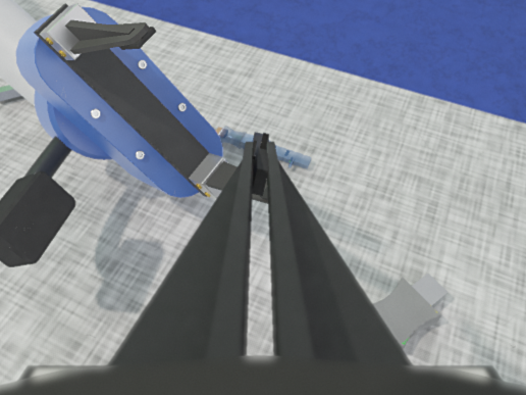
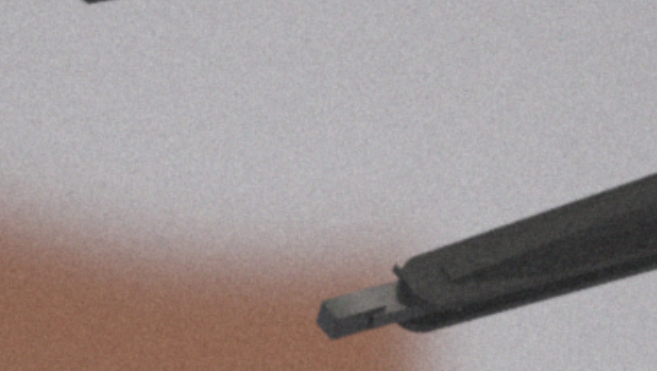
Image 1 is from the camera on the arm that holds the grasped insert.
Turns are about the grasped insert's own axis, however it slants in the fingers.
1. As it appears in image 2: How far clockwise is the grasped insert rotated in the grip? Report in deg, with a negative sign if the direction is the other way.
-12
